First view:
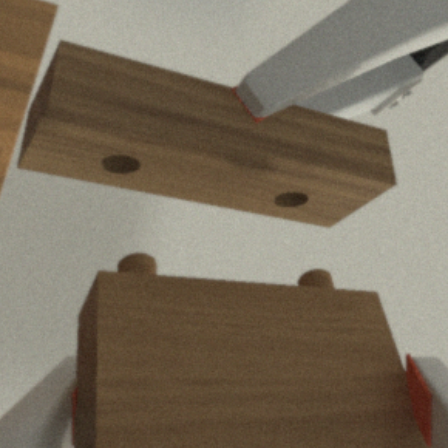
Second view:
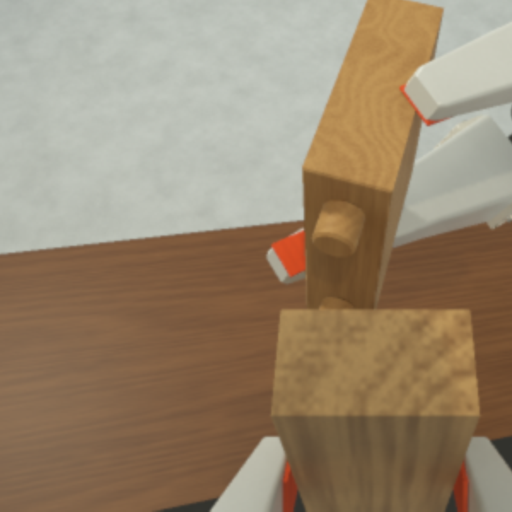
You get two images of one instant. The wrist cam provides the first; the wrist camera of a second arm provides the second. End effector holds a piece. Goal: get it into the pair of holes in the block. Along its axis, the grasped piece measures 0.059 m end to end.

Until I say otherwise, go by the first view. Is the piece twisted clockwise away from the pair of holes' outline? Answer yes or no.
No

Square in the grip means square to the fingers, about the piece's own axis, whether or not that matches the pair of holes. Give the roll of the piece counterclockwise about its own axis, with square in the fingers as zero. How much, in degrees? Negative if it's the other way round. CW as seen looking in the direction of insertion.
-23
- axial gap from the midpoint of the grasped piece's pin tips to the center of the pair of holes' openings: 18 mm
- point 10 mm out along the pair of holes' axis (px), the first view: (210, 222)
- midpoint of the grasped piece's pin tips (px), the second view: (331, 296)
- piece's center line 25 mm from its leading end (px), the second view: (361, 198)

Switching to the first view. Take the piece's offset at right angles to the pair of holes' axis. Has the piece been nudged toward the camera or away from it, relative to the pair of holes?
Away from it

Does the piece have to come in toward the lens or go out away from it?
in

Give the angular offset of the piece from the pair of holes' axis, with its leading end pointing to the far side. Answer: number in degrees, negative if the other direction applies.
12

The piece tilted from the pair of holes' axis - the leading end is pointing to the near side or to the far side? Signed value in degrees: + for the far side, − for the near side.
12
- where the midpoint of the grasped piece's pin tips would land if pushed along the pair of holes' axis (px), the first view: (229, 199)
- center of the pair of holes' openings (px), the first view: (210, 183)
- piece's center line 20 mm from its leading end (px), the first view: (243, 352)
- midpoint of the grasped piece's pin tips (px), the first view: (230, 270)
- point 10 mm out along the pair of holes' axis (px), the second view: (360, 349)

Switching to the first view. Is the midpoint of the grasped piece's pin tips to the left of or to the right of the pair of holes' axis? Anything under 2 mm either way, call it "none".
right
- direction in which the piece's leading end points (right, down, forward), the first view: [-0.16, -0.65, 0.74]
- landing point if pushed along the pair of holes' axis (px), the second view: (327, 384)
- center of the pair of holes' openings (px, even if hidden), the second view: (359, 397)
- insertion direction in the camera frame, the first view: [-0.03, -0.81, 0.59]

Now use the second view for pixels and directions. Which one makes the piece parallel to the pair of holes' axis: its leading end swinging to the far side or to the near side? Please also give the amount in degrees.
2 degrees to the near side

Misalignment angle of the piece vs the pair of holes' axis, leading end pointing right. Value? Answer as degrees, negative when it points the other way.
-14

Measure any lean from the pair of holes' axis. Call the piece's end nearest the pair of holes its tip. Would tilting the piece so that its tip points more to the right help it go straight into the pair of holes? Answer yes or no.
yes

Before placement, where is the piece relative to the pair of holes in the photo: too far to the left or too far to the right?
It's too far to the left.

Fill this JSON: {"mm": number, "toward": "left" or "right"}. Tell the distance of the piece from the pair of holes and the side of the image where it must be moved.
{"mm": 7, "toward": "right"}
